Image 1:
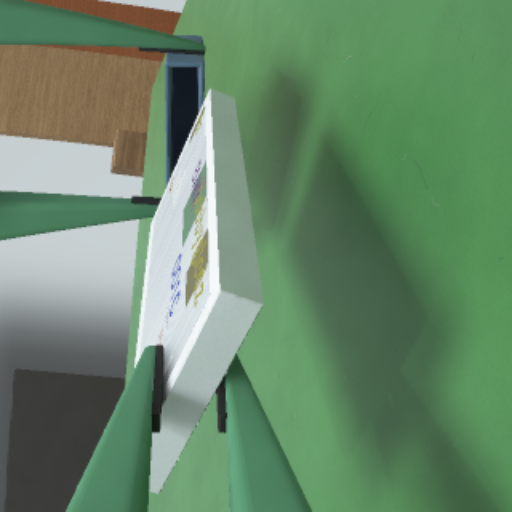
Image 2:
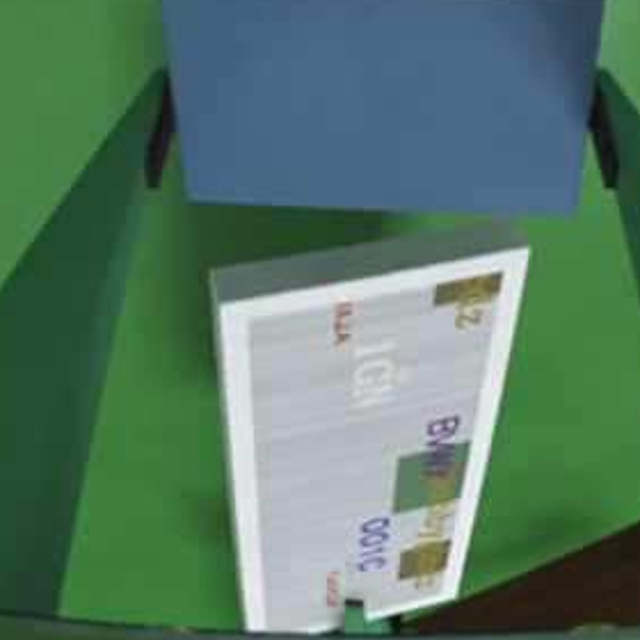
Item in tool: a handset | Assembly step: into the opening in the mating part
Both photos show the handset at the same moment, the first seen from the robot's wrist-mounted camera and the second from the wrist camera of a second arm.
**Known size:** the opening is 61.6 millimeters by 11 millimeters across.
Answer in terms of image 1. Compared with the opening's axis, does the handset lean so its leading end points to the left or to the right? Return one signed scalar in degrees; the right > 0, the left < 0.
0
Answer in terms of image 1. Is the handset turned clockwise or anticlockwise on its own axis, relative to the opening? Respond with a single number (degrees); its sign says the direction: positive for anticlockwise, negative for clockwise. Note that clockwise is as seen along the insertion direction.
-22
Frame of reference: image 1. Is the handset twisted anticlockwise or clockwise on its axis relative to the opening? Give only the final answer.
Clockwise
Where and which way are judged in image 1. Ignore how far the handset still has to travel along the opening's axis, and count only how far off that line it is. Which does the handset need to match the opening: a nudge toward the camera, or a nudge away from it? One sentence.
It needs a nudge toward the camera.
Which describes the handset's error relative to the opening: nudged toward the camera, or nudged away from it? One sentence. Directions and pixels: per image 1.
It's nudged away from the camera.
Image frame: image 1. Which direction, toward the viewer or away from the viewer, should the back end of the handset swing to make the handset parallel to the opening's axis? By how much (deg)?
Toward, 3 degrees
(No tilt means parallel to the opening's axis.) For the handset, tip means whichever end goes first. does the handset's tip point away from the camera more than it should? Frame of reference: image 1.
no
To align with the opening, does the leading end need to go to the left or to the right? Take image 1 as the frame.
Left
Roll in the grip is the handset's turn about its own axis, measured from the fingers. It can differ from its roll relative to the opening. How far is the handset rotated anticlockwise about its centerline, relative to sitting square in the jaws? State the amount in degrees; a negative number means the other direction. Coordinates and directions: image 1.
-22
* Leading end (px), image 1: (190, 162)
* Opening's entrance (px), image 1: (184, 141)
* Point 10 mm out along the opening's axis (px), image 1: (184, 149)
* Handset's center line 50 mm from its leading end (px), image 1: (189, 220)
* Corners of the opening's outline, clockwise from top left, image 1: (170, 67), (198, 68), (197, 211), (171, 211)
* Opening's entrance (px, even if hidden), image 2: (381, 182)
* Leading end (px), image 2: (373, 258)
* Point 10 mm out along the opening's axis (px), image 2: (381, 225)
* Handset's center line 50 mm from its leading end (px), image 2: (362, 422)
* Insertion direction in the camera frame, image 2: [0.00, -0.83, -0.56]
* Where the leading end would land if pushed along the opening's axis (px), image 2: (372, 172)
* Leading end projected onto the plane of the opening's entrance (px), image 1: (191, 145)
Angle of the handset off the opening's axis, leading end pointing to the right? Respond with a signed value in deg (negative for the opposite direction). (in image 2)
3
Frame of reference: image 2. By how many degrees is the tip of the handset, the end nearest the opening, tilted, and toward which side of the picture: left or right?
3° to the right
